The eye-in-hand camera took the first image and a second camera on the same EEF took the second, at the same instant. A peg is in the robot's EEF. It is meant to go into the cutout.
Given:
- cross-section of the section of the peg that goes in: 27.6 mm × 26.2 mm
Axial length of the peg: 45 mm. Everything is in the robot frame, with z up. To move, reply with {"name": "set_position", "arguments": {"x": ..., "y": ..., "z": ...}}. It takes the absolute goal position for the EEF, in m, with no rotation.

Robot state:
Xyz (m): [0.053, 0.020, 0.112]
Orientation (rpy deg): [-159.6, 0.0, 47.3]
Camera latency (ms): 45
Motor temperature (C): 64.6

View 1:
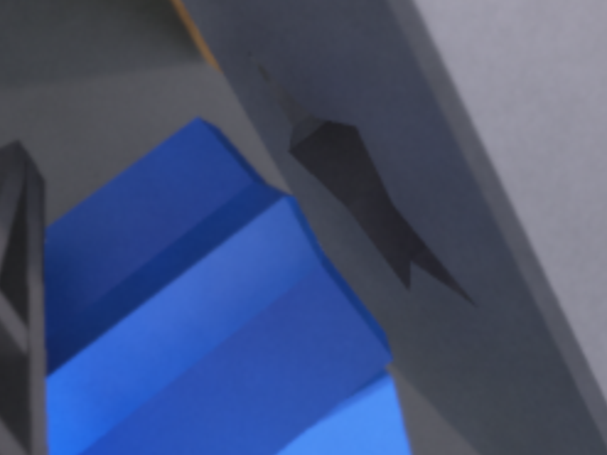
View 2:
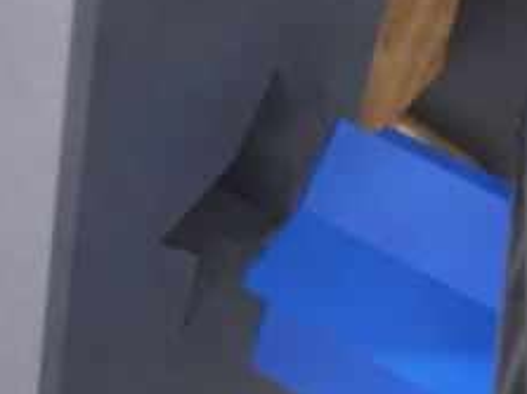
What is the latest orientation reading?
[-159.6, 0.0, 47.3]
